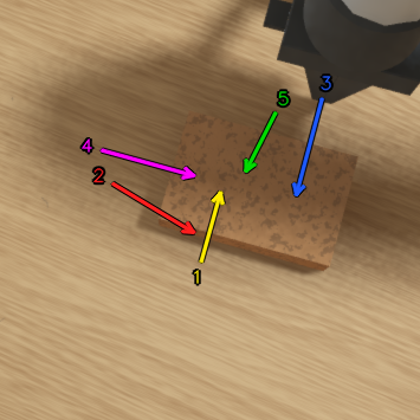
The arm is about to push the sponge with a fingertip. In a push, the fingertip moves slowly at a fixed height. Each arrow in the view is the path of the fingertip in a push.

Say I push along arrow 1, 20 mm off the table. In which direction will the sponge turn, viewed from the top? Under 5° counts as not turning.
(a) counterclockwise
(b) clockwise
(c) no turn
b
